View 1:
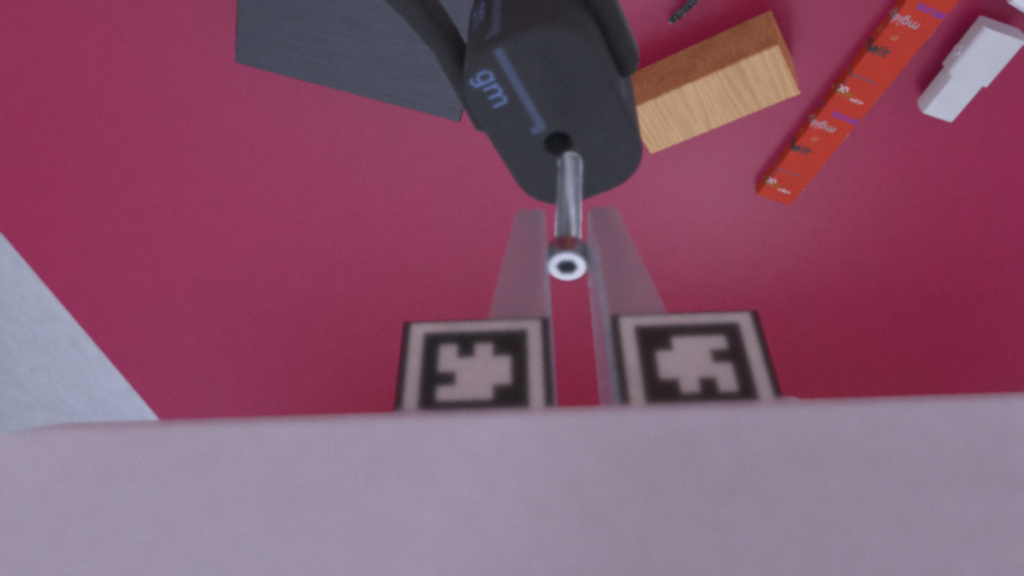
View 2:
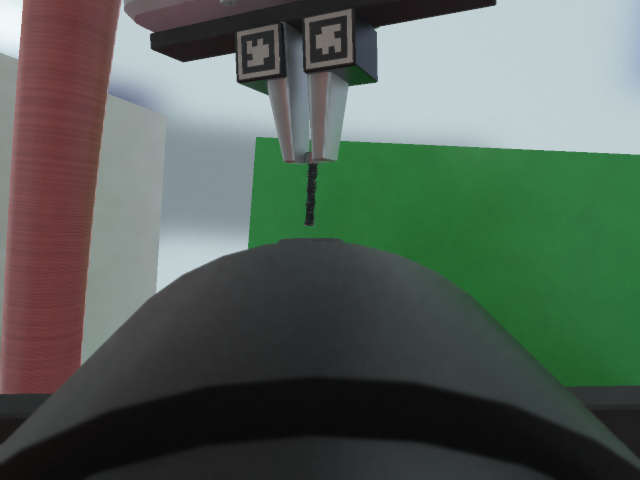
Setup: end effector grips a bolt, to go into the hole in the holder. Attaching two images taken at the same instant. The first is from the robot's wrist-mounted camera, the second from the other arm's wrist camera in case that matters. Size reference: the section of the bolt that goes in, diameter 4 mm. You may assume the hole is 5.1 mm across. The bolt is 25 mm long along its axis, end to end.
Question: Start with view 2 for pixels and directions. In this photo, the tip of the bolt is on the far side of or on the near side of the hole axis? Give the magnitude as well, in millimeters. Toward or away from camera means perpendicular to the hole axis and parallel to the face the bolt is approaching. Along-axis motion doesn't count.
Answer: Far side, 0.6 mm
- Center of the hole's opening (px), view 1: (558, 144)
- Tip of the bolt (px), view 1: (570, 160)
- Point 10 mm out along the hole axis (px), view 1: (559, 180)
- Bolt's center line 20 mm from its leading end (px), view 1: (567, 244)
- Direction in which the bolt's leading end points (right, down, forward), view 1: [0.07, -0.72, 0.69]
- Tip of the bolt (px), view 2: (309, 225)
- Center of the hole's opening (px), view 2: (314, 240)
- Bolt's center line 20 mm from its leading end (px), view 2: (312, 167)
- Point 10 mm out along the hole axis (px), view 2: (314, 211)
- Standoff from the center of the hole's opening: 5.1 mm
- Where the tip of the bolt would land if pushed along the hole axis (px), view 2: (309, 240)
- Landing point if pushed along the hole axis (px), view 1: (569, 142)
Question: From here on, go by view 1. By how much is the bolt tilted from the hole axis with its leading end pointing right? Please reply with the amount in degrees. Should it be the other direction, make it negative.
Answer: 3
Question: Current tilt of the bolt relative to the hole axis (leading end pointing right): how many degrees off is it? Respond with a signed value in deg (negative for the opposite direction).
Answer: 3
